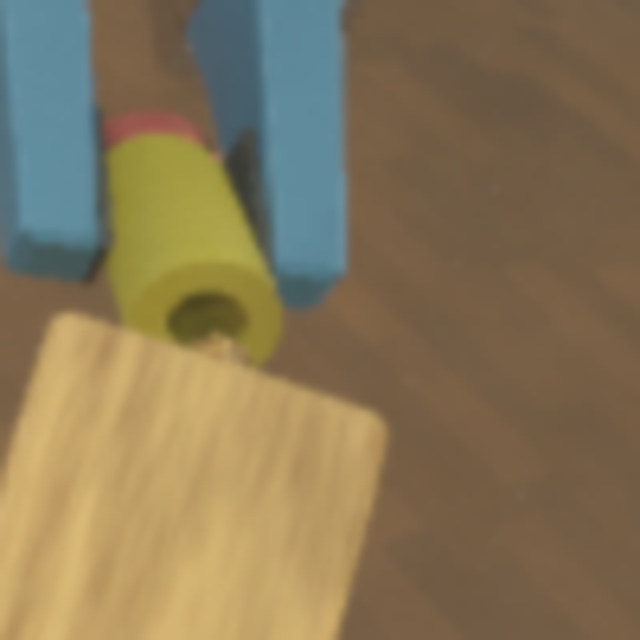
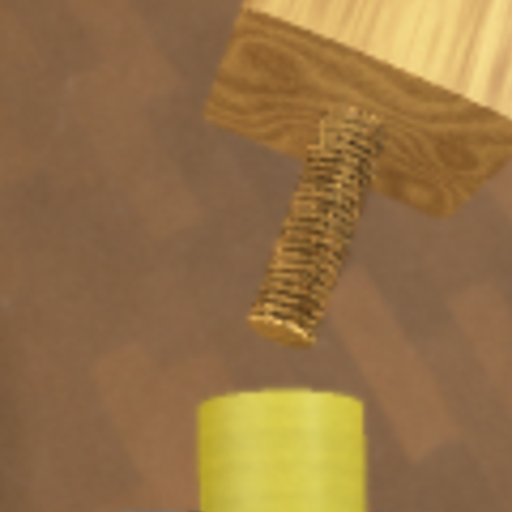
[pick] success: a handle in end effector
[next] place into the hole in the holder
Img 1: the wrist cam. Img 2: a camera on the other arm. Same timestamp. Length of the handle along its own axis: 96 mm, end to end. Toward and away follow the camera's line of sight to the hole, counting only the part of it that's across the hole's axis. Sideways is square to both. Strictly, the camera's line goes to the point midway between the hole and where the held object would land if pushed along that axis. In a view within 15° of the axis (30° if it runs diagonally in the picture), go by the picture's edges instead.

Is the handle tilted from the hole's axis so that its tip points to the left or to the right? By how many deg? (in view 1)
right, 17°
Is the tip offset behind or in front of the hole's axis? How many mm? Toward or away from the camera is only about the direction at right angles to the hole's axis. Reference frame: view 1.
in front, 0.1 mm
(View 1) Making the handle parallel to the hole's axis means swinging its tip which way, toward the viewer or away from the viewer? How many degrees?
toward, 13°
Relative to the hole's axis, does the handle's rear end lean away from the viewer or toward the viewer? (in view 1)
toward
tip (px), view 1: (220, 366)
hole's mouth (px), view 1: (206, 324)
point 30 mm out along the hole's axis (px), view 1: (289, 561)
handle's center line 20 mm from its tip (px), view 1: (184, 494)
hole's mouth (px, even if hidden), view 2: (280, 407)
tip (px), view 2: (279, 334)
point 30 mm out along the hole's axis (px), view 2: (264, 70)
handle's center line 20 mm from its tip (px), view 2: (354, 126)
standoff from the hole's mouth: 6.1 mm
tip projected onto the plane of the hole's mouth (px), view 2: (282, 407)
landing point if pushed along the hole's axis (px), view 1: (204, 324)
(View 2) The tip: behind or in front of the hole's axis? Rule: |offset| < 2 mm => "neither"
neither
